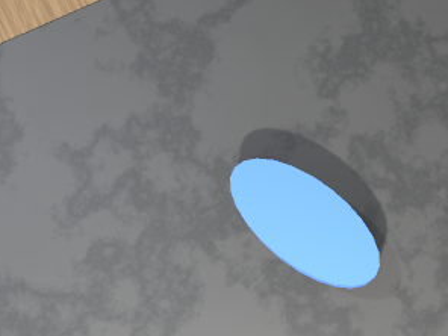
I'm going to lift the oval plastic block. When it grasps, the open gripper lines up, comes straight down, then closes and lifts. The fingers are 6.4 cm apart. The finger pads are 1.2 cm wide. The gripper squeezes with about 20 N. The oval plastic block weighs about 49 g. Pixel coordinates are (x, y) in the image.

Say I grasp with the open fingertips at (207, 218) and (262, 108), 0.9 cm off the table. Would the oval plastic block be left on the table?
Yes
